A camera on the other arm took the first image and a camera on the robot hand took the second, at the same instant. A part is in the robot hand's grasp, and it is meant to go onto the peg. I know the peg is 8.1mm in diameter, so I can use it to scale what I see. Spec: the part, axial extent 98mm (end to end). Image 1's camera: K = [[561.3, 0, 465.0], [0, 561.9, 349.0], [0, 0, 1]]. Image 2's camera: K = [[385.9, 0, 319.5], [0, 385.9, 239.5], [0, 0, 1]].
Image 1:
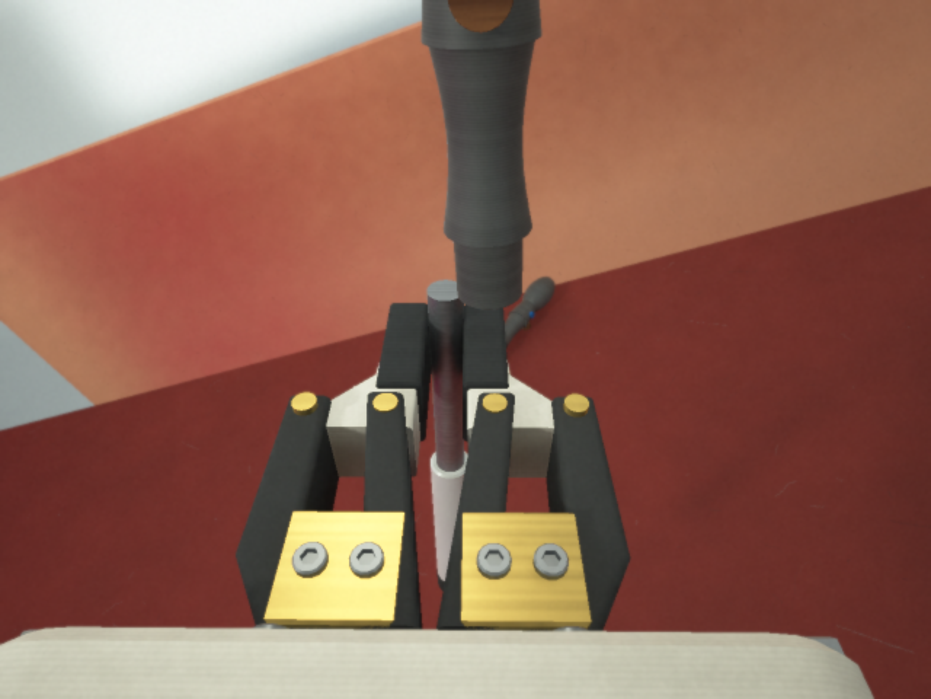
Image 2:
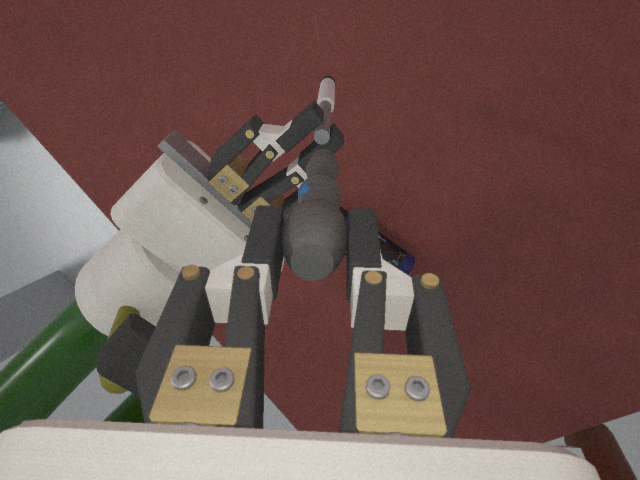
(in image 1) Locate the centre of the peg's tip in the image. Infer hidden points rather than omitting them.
(445, 290)

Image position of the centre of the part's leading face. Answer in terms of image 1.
(489, 292)

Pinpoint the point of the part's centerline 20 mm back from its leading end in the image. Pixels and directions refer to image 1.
(486, 199)

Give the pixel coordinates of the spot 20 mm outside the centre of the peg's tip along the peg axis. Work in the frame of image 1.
(442, 205)

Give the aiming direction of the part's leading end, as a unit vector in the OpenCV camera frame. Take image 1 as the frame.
[0.05, 0.79, 0.62]

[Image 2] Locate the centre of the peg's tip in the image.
(321, 137)

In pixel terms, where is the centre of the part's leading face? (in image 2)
(323, 161)

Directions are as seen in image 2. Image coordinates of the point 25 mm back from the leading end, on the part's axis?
(321, 178)

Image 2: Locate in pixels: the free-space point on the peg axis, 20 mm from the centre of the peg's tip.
(320, 151)

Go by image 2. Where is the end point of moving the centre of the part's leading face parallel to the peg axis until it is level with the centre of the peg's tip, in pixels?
(323, 158)

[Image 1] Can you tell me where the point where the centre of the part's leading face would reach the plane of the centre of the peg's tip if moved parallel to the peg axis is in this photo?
(489, 308)

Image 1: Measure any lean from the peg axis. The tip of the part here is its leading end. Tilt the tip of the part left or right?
Left

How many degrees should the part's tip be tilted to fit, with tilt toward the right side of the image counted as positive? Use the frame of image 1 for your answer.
-3°

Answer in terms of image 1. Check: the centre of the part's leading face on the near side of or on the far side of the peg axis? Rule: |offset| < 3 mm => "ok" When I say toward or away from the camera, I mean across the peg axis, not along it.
Near side

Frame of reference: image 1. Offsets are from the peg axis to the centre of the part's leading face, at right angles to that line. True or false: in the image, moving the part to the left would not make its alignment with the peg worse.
True

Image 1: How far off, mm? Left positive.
-9 mm

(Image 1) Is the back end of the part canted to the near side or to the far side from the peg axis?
Far side

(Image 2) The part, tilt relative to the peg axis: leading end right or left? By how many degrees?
0°

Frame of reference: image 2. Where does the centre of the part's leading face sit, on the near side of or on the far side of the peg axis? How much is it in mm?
Far side, 11 mm

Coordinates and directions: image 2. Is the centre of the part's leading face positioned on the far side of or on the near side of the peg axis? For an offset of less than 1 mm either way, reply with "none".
Far side
